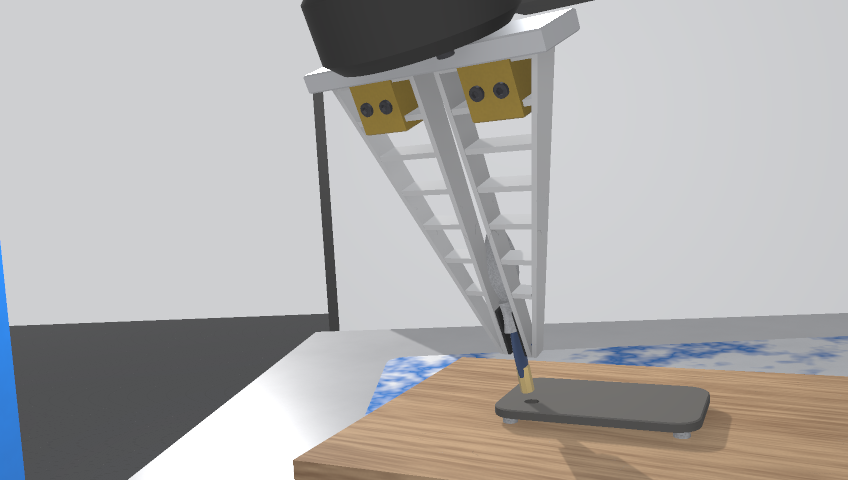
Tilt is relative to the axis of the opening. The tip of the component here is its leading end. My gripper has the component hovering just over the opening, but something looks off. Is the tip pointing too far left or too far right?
Too far right.
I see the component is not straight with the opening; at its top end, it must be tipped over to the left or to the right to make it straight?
It must be tipped to the right.
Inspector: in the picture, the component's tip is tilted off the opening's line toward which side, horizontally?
Right
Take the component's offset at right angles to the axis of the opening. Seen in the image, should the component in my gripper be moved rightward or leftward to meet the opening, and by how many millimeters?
Rightward, 1.1 mm
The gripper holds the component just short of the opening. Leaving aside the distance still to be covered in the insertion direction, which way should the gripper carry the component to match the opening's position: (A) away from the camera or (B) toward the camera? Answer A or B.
B
